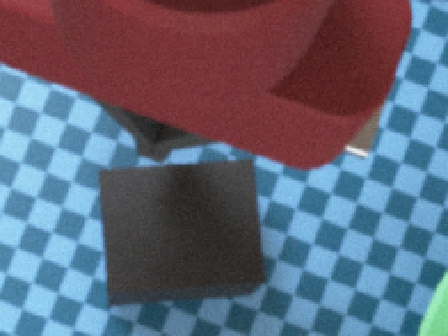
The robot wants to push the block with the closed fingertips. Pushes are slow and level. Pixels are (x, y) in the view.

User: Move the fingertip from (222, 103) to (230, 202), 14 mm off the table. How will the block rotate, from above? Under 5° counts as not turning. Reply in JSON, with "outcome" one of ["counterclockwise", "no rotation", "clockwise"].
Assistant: {"outcome": "clockwise"}
